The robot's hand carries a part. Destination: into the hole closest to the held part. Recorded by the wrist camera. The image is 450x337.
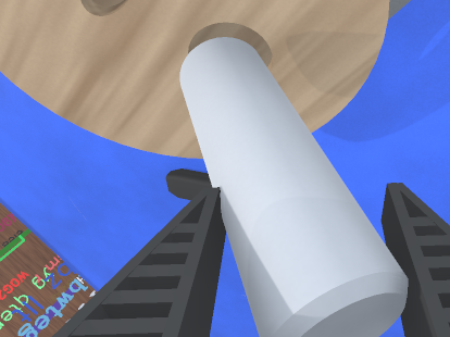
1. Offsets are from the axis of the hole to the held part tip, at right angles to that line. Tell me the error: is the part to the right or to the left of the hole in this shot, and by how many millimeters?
To the left, 2.2 millimeters

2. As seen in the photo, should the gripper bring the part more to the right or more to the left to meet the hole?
It should bring it more to the right.

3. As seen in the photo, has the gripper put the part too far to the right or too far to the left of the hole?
It has put it too far to the left.

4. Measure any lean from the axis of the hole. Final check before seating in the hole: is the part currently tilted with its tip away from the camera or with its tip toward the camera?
It is tilted with its tip 12° away from the camera.

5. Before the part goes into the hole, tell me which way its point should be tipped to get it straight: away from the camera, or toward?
Toward

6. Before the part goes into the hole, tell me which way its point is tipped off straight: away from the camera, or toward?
Away

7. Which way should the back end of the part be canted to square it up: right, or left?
It should be canted left.

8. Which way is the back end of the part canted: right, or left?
It's canted right.

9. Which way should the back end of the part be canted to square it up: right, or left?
It should be canted left.
